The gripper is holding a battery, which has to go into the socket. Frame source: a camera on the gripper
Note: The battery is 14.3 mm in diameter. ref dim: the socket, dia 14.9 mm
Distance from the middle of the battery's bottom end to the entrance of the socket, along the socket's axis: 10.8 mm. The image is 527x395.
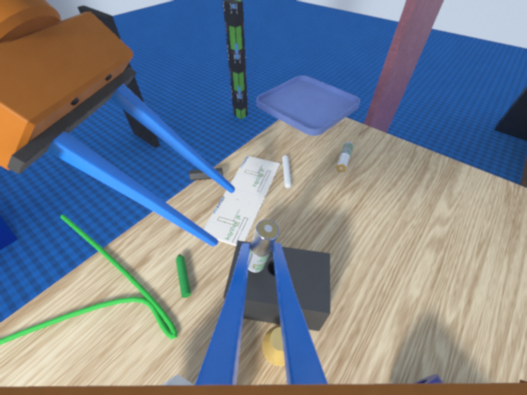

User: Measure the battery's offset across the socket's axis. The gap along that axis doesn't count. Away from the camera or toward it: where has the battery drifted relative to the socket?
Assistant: Toward it

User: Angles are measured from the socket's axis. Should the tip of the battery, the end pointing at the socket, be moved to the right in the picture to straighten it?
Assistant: Yes

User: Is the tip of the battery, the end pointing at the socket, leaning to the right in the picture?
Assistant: No

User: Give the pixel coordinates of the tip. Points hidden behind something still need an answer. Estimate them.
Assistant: (254, 263)

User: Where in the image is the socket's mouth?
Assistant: (277, 266)

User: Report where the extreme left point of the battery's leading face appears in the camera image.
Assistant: (245, 262)

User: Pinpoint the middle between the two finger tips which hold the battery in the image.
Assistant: (261, 246)

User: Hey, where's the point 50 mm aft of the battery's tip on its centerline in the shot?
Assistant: (267, 229)

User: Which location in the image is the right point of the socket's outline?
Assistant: (286, 266)

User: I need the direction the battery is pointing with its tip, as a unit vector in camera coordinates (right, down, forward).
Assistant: [-0.18, 0.61, 0.77]

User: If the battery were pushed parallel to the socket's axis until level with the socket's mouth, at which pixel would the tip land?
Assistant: (255, 269)

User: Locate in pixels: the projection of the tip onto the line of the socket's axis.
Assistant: (278, 260)
